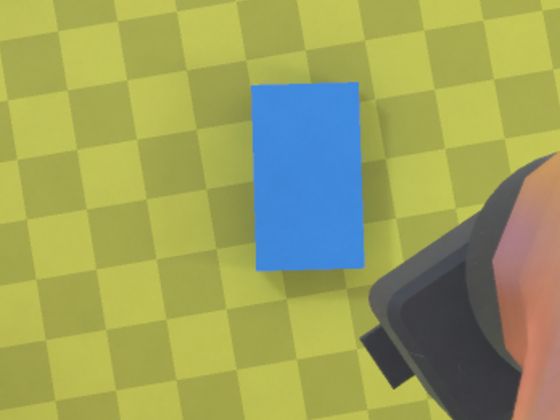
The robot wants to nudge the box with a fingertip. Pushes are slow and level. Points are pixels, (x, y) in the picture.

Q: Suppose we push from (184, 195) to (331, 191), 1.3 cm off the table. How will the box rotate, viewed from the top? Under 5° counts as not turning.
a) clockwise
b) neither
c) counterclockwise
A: c
